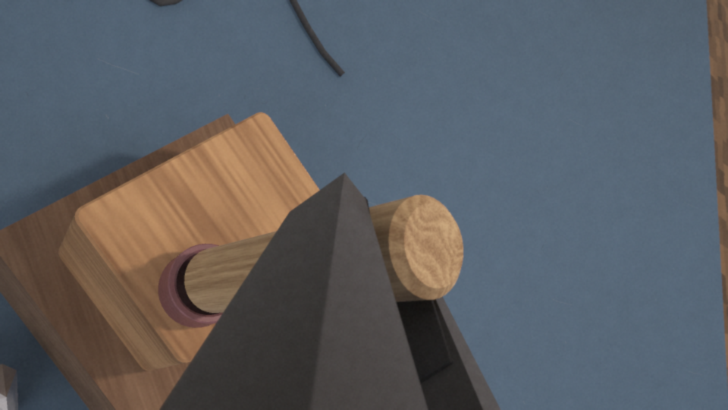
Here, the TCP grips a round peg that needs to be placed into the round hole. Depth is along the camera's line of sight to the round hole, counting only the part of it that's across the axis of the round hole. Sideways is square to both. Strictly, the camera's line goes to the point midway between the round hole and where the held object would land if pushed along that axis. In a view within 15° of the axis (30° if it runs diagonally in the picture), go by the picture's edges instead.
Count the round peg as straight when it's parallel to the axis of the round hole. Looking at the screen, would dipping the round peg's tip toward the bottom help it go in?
Yes
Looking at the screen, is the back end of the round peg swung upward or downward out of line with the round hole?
downward
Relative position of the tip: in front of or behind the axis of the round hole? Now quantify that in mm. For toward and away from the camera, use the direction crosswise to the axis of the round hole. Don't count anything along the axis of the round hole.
0 mm
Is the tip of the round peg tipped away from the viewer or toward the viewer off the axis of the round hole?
Toward
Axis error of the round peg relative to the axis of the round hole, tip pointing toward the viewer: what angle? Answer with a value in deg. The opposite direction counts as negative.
+3.6
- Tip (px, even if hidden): (212, 280)
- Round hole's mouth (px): (209, 282)
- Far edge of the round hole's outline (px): (235, 267)
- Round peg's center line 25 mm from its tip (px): (251, 274)
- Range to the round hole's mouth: 19.2 cm
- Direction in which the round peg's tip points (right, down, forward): [-0.64, 0.17, 0.75]
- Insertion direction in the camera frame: [-0.53, 0.28, 0.80]
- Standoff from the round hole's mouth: 3 mm
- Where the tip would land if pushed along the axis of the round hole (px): (209, 282)
